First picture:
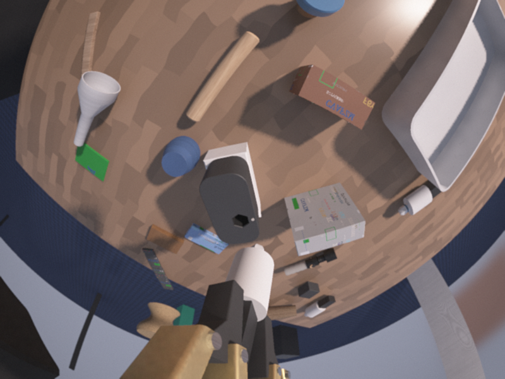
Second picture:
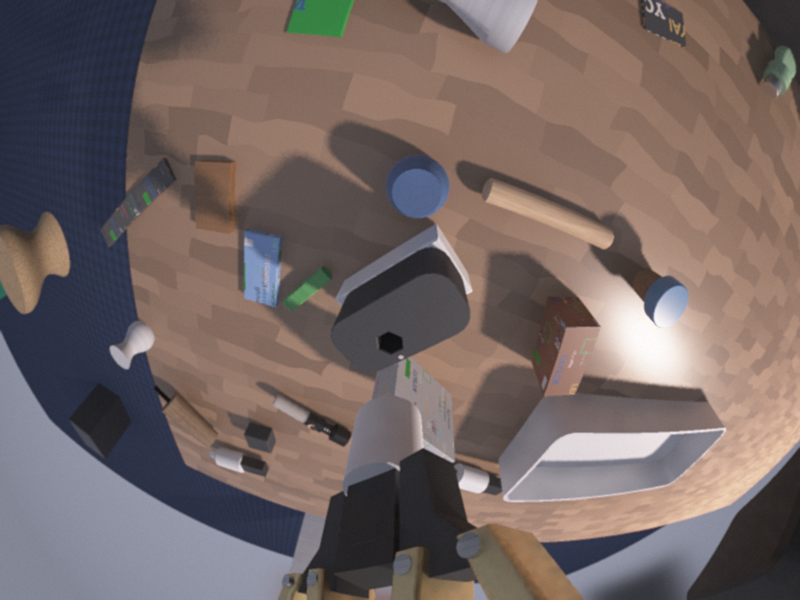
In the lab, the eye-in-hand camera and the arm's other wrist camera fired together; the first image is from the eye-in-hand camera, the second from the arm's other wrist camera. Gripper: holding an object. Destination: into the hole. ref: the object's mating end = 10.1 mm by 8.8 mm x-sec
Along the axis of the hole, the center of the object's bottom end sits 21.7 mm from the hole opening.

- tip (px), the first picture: [257, 248]
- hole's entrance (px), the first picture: [240, 221]
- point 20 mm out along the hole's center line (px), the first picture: [239, 243]
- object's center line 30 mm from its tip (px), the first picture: [247, 287]
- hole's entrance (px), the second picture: [389, 343]
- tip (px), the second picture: [389, 400]
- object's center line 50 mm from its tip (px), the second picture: [382, 508]
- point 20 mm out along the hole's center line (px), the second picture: [384, 376]
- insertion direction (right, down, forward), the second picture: [0.08, -0.50, 0.86]
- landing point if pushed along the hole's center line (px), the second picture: [394, 363]
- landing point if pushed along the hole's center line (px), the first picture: [256, 223]
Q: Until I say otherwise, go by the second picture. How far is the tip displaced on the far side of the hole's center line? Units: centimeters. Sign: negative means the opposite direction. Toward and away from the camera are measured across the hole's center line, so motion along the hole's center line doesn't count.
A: 1.06
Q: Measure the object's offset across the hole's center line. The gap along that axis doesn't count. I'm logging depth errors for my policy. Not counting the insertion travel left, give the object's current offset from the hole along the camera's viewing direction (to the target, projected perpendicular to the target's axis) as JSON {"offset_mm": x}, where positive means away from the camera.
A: {"offset_mm": 10.6}
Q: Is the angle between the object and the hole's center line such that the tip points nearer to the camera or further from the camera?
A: further
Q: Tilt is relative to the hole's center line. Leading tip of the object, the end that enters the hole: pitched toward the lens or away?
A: Away
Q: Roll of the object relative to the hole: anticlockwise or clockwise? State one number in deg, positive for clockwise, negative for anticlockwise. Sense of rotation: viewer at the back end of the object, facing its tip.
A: 0
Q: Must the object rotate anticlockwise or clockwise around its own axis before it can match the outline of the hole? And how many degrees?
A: 0°
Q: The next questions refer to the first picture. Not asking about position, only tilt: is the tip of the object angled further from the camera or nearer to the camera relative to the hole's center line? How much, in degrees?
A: further, 8°
